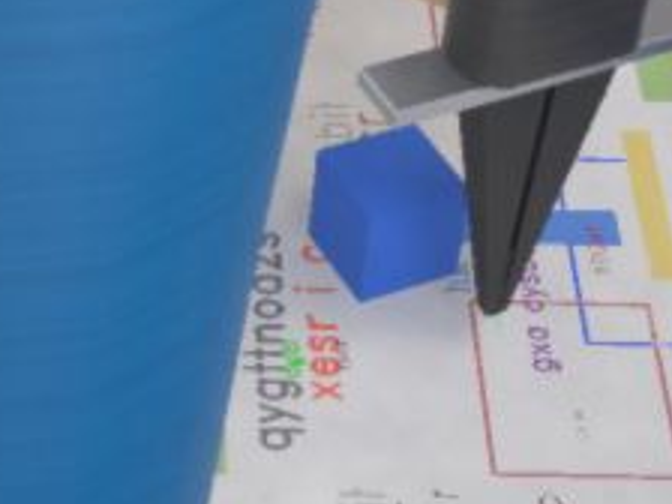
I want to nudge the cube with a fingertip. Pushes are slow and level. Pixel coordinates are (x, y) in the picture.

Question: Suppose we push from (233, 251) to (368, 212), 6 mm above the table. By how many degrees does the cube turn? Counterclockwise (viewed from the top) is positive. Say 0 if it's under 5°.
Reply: -44
